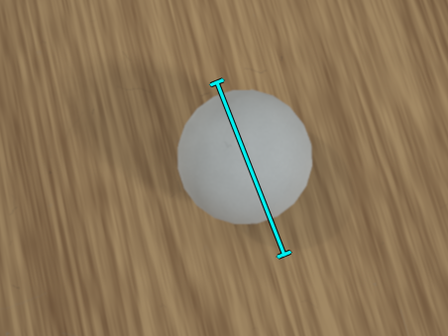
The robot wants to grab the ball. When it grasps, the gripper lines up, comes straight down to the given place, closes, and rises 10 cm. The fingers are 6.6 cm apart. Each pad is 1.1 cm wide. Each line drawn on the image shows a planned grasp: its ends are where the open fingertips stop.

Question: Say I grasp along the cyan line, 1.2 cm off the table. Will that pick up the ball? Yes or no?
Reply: Yes
